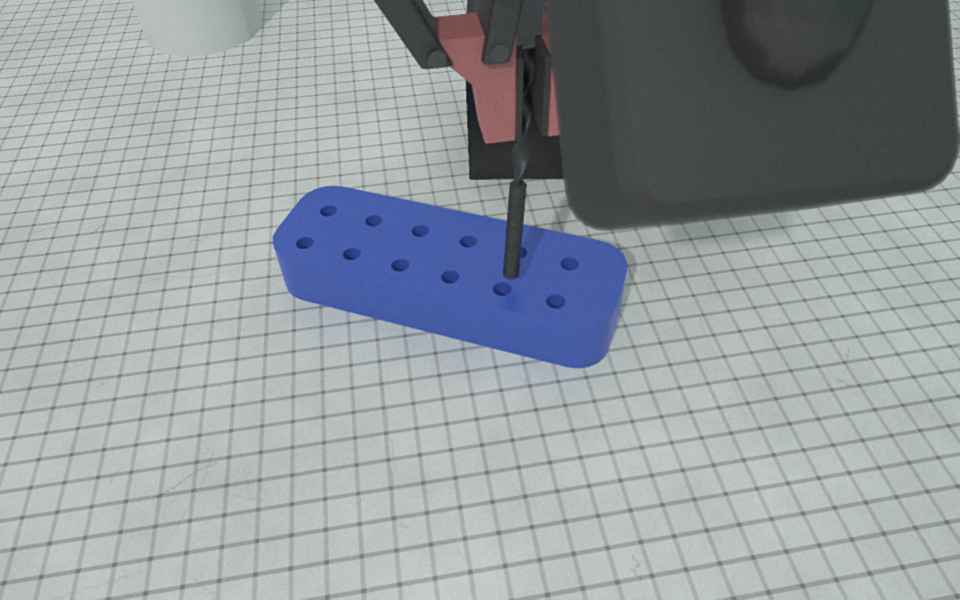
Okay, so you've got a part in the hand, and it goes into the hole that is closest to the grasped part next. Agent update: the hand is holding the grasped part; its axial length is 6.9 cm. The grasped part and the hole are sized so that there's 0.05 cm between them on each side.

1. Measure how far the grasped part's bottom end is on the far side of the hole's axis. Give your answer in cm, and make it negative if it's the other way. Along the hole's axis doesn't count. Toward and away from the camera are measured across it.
+0.07
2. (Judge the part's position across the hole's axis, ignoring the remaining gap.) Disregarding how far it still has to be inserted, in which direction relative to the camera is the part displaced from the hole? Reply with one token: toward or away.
away
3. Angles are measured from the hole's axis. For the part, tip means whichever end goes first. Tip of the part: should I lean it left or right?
Right.
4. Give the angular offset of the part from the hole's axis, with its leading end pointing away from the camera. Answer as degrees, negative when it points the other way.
-16
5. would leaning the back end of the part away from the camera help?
no
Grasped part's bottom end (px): [510, 276]
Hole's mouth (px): [502, 288]
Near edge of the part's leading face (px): [510, 279]
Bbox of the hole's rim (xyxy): [492, 282, 511, 295]
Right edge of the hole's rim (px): [511, 289]
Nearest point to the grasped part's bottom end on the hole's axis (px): [502, 277]
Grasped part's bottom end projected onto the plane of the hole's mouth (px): [510, 287]
